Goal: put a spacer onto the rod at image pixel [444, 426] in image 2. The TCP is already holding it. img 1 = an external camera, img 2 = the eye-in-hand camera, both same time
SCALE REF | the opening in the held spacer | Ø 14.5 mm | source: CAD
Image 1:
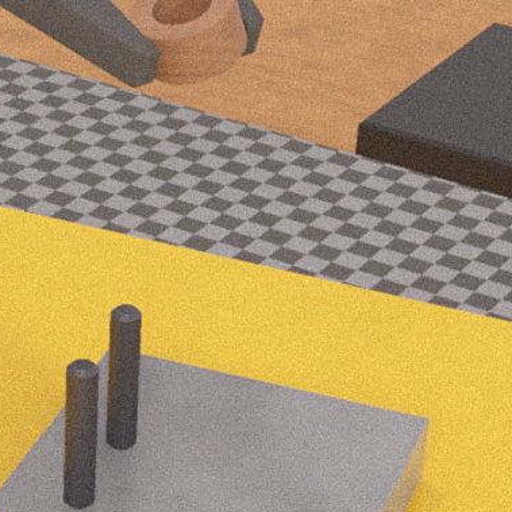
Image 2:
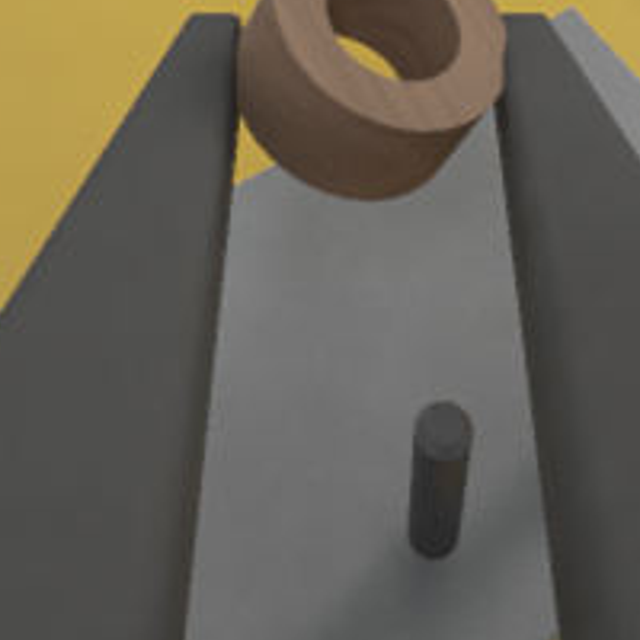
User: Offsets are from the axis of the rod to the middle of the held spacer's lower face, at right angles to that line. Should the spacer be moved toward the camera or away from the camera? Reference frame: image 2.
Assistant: toward the camera
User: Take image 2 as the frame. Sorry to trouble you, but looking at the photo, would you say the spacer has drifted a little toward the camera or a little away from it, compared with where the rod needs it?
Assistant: away
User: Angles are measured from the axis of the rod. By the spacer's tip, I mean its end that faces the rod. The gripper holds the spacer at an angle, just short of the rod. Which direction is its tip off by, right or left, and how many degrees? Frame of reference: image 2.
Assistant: Left, 22 degrees
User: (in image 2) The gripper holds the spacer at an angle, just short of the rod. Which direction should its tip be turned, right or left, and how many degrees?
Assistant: Right, 22 degrees
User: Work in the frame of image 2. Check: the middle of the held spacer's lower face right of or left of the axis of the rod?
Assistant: Left
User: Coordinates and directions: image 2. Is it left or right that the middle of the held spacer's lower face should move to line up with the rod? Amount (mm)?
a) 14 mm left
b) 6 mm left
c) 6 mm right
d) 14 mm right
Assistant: d
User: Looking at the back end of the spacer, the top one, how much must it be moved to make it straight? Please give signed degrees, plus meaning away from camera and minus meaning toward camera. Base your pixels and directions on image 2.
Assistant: -2°
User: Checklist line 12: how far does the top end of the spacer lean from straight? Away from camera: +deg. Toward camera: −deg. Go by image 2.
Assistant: 2°
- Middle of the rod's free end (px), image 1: (126, 308)
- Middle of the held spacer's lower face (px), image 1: (195, 51)
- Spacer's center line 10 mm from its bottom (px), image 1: (185, 17)
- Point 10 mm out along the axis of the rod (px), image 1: (127, 274)
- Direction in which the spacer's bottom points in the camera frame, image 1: [0.30, 0.67, 0.68]
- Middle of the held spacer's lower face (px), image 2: (344, 93)
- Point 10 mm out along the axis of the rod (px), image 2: (447, 394)
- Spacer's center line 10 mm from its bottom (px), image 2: (380, 39)
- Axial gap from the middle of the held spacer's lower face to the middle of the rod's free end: 69 mm
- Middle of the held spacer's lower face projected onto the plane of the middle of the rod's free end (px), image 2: (347, 381)
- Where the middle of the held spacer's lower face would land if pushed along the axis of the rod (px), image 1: (181, 304)
